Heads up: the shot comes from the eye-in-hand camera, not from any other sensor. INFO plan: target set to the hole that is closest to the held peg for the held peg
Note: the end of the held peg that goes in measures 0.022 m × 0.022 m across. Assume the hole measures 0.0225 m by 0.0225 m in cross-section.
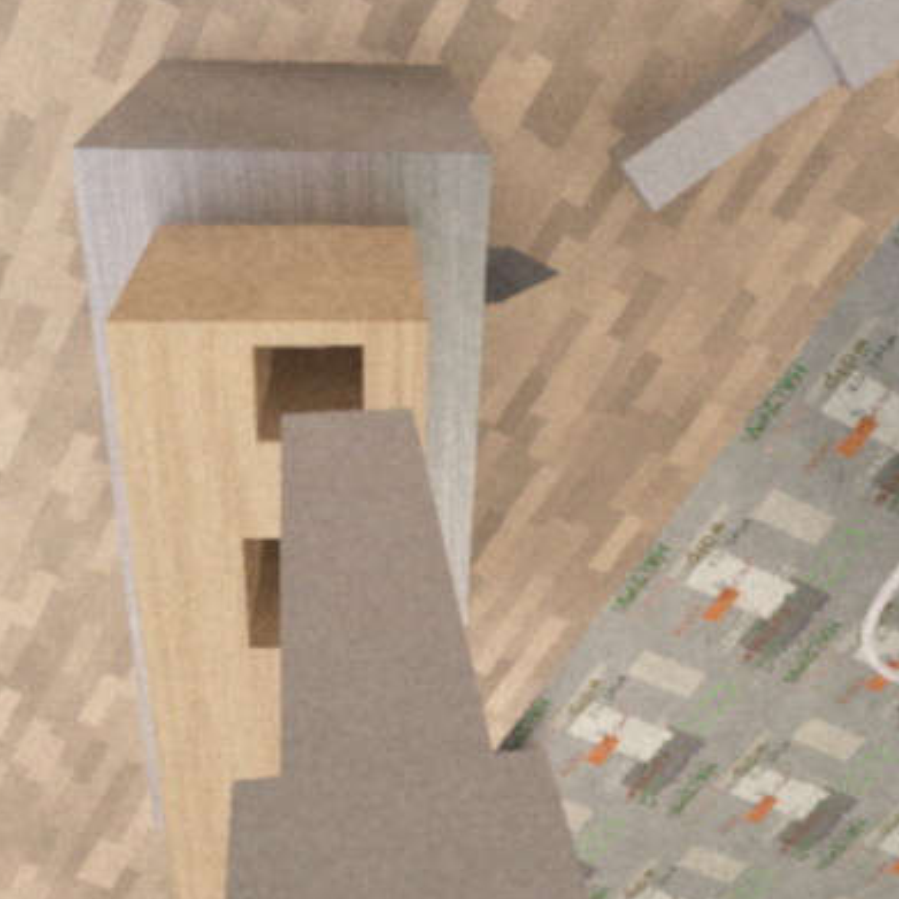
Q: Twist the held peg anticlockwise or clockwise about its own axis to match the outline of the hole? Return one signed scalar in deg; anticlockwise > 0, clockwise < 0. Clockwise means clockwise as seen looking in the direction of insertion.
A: -1
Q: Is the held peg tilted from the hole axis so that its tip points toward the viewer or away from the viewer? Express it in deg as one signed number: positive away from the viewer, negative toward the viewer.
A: 0
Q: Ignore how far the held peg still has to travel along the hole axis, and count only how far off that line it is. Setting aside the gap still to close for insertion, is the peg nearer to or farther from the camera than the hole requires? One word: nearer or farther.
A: nearer
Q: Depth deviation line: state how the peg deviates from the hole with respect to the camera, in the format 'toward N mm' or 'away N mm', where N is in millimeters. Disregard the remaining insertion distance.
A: toward 6.6 mm
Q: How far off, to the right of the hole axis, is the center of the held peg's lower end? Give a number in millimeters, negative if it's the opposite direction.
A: 7.8
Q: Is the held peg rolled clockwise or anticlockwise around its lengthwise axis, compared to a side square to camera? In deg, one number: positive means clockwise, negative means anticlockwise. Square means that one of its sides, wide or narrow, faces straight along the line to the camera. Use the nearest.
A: 4
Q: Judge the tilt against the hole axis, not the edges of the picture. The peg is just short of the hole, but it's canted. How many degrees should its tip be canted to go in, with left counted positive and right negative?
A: -4°
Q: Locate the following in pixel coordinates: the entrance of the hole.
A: [310, 395]
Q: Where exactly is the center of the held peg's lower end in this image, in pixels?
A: [348, 462]
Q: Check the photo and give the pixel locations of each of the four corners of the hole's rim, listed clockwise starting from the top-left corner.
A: [253, 346], [364, 346], [364, 441], [257, 442]
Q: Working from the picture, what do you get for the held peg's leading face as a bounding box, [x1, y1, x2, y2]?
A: [288, 410, 404, 513]
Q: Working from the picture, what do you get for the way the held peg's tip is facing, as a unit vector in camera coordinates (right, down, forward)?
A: [-0.14, -0.43, 0.89]
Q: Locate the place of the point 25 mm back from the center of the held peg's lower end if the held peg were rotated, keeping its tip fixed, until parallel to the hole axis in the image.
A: [347, 550]
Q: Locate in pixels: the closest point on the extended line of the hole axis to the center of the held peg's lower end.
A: [302, 493]
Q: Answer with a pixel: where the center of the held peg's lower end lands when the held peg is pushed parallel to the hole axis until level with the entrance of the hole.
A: [349, 369]
